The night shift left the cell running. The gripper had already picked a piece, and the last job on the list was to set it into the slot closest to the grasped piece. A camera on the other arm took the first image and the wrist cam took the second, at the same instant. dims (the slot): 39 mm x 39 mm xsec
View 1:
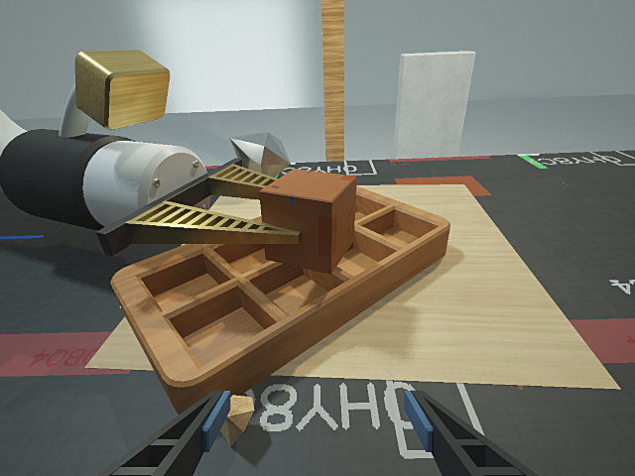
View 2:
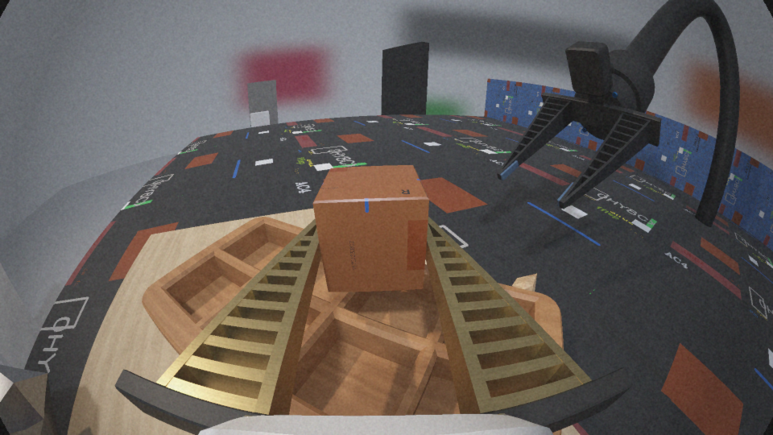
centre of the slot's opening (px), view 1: x=296, y=278
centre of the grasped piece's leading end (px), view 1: x=311, y=250
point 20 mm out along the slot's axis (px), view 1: x=293, y=248
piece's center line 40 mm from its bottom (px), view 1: x=310, y=182
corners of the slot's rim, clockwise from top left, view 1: x=248, y=277, x=301, y=251, x=345, y=279, x=288, y=312
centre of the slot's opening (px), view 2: x=400, y=291
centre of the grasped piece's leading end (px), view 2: x=375, y=263
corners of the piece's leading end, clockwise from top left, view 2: x=339, y=243, x=410, y=240, x=421, y=289, x=330, y=292
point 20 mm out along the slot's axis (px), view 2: x=402, y=257
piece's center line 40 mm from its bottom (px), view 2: x=371, y=179
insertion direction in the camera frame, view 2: [-0.02, 0.88, 0.47]
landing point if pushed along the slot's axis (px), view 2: x=375, y=284
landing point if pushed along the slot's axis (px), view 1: x=312, y=268

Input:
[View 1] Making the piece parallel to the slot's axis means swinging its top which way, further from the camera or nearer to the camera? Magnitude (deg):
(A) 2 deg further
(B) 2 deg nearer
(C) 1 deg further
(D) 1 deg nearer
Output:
B

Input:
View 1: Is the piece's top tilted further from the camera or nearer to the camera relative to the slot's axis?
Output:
further

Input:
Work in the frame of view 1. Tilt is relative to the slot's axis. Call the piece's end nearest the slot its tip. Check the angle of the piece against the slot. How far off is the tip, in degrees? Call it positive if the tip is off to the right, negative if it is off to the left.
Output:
-2°

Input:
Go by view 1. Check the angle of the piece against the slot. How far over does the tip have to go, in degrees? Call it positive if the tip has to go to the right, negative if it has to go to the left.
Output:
+2°

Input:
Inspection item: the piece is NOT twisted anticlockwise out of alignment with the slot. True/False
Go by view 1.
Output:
False

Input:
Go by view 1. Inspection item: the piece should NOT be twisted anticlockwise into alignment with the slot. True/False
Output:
True

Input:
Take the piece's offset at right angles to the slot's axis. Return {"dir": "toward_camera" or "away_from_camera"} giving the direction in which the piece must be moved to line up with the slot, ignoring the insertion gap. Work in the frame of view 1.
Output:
{"dir": "toward_camera"}
